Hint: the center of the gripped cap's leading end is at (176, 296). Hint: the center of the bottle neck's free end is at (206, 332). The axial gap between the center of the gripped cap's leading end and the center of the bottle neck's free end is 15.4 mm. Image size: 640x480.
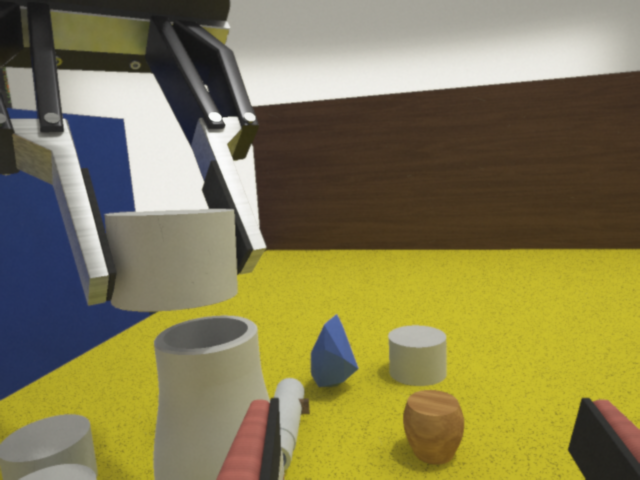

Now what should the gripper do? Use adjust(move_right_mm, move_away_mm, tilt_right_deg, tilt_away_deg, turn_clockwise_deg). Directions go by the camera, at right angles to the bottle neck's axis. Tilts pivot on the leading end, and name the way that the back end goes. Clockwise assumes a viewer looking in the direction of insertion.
adjust(8.7, 2.8, -3, -4, 0)

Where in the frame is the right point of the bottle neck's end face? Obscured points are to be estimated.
(254, 324)

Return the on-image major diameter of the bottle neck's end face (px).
100

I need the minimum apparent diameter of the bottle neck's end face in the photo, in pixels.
33

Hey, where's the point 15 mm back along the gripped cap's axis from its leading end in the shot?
(174, 253)

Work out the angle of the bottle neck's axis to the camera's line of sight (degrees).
70

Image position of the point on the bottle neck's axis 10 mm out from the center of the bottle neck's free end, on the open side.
(203, 305)

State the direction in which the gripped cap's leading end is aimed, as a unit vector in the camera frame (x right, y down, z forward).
[0.03, 0.99, 0.10]

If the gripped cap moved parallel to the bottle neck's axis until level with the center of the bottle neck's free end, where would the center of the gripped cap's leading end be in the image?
(181, 338)
